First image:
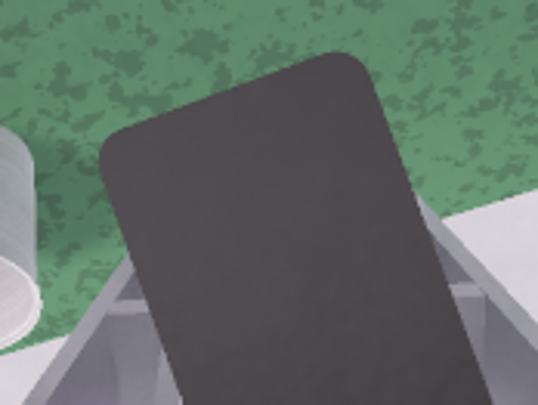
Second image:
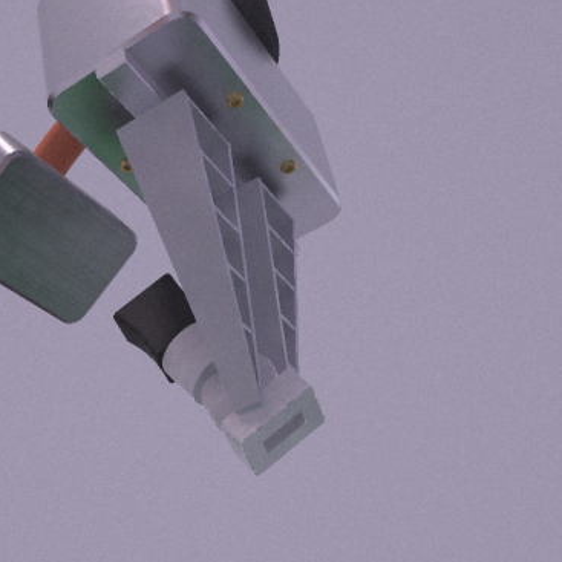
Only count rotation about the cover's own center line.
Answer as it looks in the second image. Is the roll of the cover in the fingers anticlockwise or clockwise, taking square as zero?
clockwise
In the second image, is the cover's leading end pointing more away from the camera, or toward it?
toward
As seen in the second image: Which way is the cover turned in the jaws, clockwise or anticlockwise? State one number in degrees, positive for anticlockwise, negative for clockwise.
-16
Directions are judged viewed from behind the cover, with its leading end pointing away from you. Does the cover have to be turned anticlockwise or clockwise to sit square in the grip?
clockwise
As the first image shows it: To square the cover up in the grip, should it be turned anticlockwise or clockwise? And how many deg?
clockwise, 16 degrees
